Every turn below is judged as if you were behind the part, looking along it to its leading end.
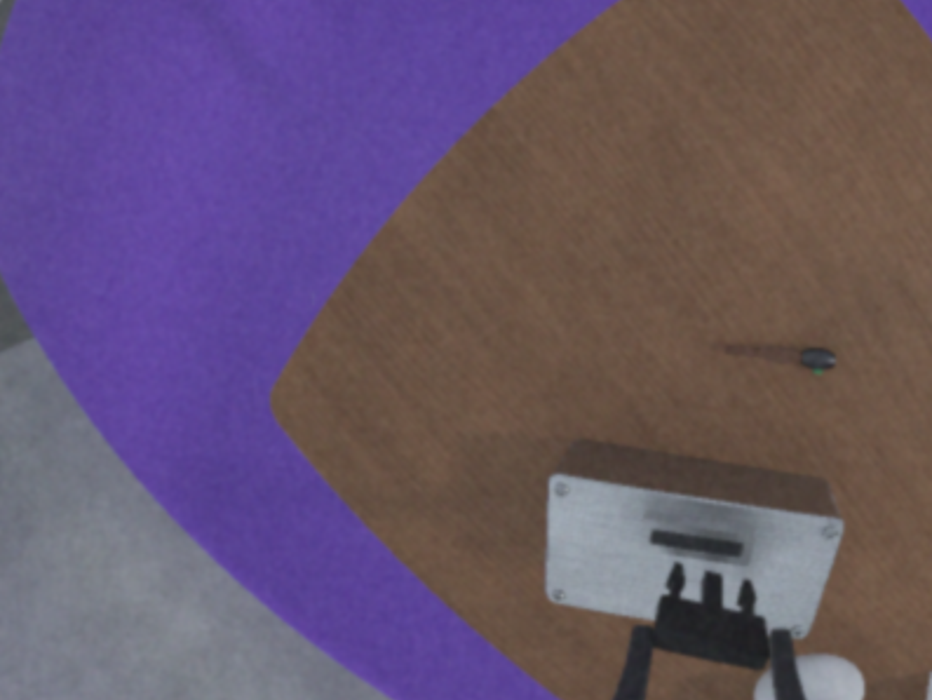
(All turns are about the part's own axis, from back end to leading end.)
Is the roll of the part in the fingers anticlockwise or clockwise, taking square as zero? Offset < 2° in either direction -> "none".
Clockwise
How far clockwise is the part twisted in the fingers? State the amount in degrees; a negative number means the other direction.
15
